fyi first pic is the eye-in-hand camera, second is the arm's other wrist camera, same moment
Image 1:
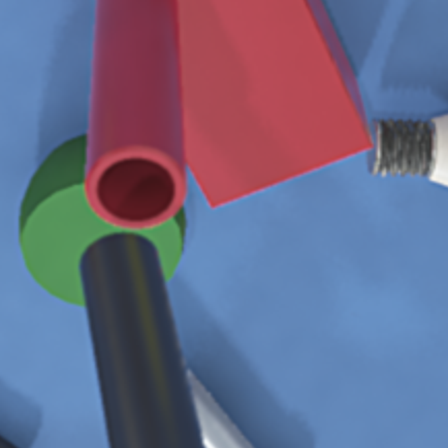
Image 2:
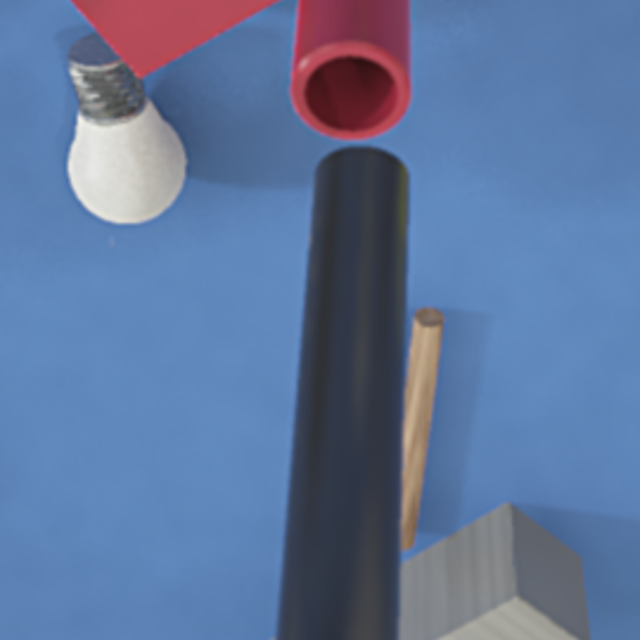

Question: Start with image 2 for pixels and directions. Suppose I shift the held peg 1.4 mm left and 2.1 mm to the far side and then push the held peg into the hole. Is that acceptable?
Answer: Not yet. Swing the held peg's tail end 8.6 degrees to the near side, pivoting on its tip. Then make that move, and guide it straight in.
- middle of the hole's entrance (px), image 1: (136,190)
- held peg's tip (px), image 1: (119,263)
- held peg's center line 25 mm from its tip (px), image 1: (153,426)
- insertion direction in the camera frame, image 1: [-0.06, -0.54, 0.84]
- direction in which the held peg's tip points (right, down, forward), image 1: [-0.21, -0.57, 0.79]
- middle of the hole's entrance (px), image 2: (351,94)
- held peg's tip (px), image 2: (362,179)
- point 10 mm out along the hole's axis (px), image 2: (348,152)
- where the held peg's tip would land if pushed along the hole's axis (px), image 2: (364,78)
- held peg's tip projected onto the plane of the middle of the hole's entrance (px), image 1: (121,178)
